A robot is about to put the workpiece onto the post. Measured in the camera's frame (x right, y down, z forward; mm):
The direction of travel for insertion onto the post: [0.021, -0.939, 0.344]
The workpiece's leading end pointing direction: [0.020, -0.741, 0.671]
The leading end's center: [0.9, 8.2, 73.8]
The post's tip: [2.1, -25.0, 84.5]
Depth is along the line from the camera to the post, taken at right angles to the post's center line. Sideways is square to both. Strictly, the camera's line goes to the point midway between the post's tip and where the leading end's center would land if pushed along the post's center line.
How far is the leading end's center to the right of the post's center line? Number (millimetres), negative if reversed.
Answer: -0.5

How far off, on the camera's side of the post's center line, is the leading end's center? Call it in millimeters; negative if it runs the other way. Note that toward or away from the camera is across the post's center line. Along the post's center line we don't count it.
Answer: -1.4

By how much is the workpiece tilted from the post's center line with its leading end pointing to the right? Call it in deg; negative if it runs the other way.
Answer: 0

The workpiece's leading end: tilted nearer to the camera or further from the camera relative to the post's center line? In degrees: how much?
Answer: Further, 22°
